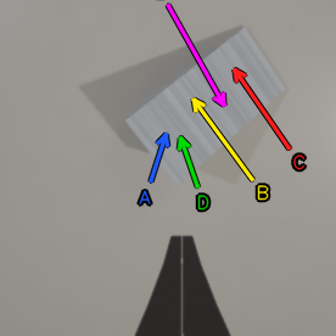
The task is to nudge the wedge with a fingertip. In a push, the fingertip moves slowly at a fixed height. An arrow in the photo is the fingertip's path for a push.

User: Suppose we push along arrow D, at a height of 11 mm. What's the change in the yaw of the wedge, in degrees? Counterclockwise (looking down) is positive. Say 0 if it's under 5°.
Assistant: -20
